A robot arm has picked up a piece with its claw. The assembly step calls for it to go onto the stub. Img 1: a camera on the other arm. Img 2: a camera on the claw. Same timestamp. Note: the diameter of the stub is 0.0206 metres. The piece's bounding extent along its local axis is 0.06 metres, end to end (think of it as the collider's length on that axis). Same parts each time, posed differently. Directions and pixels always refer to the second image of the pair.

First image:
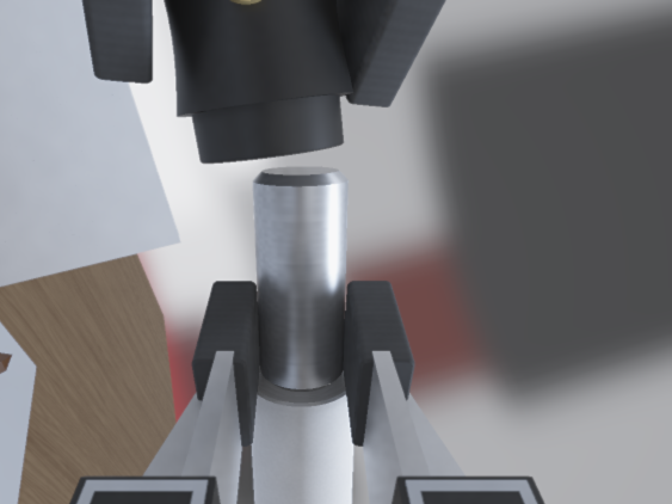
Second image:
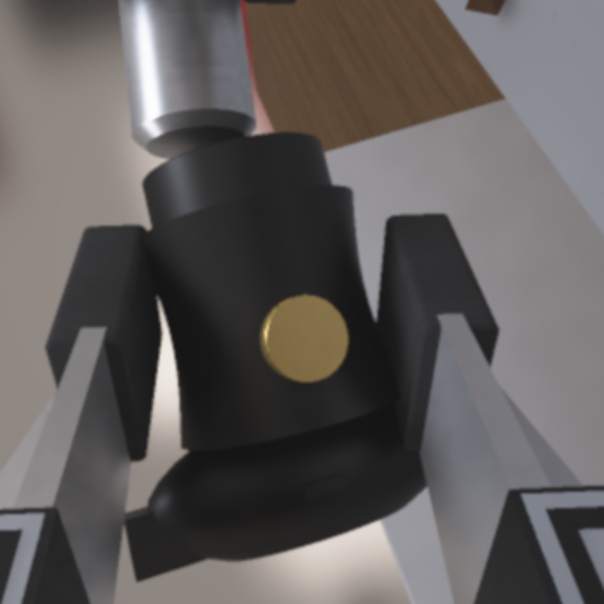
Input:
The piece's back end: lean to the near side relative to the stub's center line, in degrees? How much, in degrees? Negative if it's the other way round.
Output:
-2
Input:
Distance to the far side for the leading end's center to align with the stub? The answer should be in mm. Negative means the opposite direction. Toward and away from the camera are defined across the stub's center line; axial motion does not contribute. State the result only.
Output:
-3
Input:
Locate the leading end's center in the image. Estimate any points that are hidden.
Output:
(232, 165)
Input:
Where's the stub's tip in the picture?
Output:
(196, 144)
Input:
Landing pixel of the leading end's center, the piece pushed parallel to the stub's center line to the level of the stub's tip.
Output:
(229, 145)
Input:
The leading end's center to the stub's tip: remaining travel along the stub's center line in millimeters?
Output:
4 mm

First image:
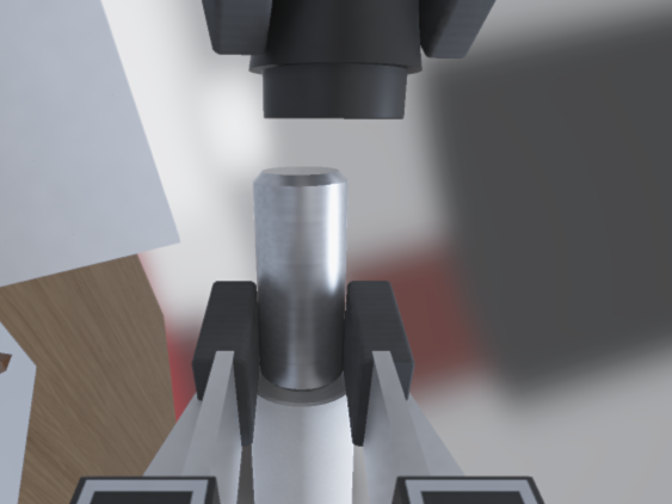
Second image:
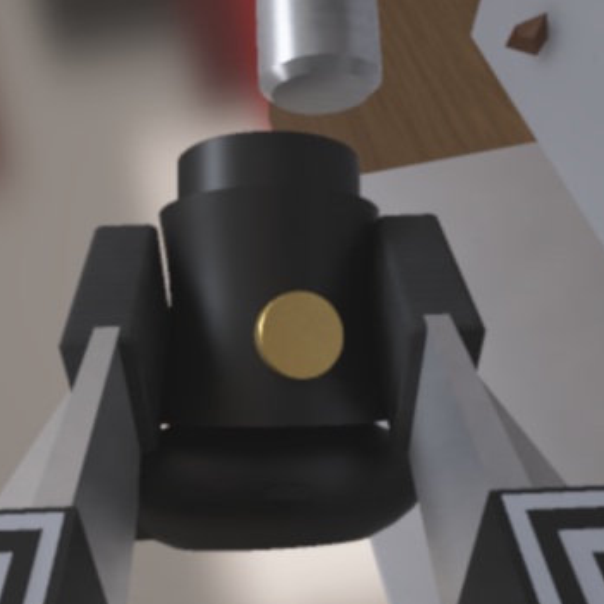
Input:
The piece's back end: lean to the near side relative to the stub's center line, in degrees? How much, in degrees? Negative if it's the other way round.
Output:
0
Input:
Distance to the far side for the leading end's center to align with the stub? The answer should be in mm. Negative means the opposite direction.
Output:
-4
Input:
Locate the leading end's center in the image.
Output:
(268, 163)
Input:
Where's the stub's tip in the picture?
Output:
(320, 94)
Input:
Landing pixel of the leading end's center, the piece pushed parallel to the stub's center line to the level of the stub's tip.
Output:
(266, 107)
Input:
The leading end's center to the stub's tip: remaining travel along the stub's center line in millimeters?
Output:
10 mm

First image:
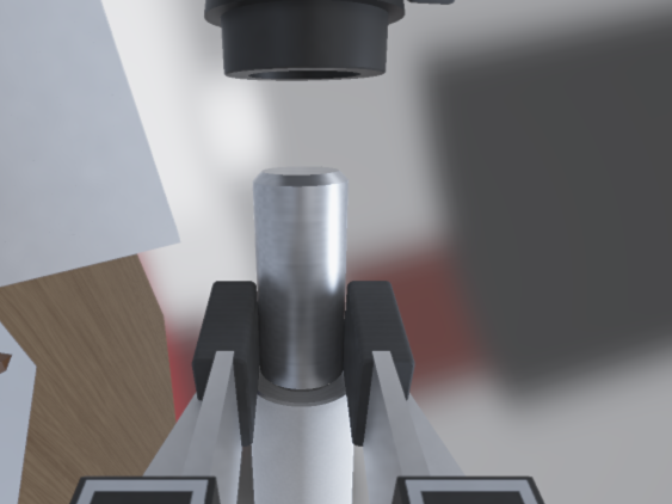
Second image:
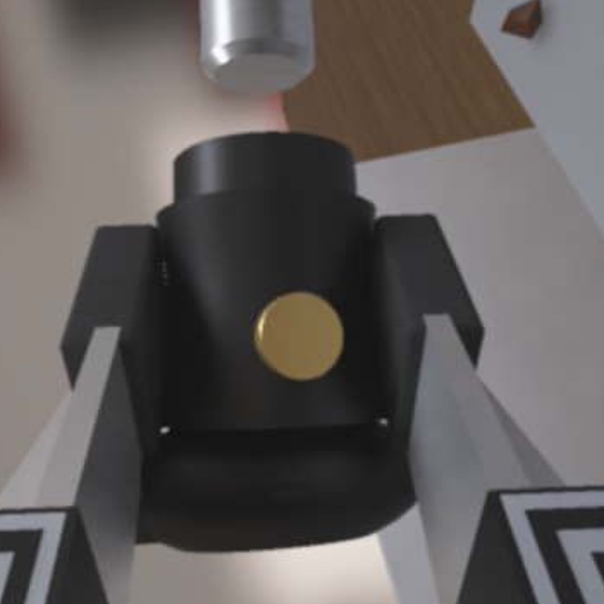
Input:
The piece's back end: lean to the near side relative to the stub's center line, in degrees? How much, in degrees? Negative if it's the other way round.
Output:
0
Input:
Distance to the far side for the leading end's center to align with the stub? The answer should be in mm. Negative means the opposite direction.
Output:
4
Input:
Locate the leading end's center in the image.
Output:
(263, 163)
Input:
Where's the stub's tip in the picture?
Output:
(258, 75)
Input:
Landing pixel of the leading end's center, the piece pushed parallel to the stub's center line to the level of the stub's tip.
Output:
(259, 64)
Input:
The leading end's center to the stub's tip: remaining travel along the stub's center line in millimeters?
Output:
18 mm

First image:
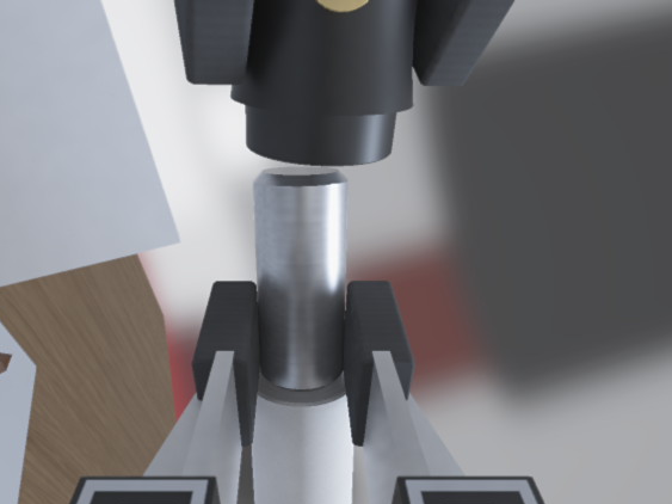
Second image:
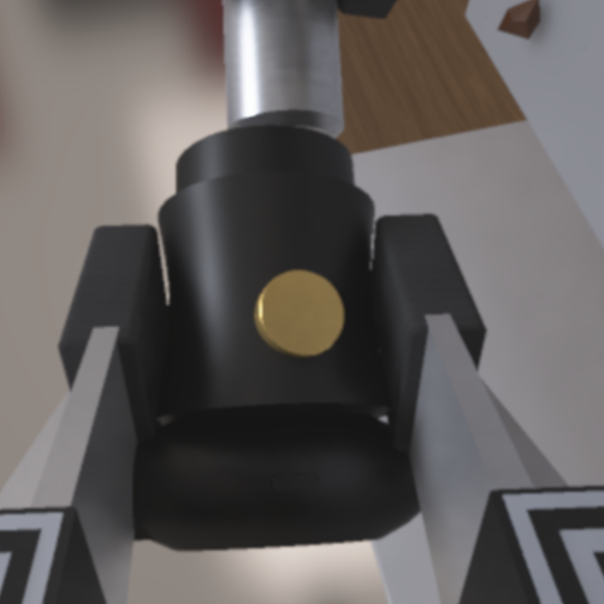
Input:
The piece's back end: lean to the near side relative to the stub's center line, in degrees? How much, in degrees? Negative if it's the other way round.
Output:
10
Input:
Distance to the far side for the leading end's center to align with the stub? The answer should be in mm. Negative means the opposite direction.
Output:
0
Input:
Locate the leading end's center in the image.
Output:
(264, 168)
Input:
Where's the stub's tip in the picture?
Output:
(285, 141)
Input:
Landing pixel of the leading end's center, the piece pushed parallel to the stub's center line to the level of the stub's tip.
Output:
(263, 142)
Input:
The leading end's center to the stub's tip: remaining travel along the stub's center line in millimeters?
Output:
5 mm
